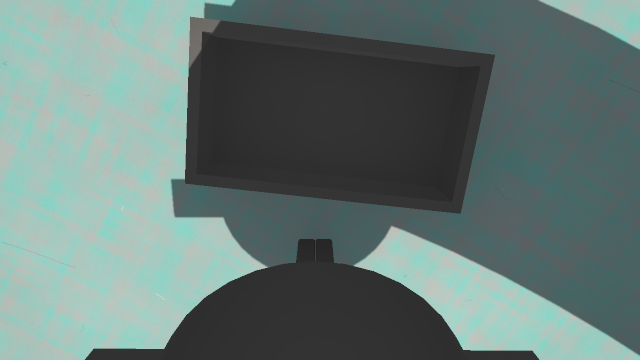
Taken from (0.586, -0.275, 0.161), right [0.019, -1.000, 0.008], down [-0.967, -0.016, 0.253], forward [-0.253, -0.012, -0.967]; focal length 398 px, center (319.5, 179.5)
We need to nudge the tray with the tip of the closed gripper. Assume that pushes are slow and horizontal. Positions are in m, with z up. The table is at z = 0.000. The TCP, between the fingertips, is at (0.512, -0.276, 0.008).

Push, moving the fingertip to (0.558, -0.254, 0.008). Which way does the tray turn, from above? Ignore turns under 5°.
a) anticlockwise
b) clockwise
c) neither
b
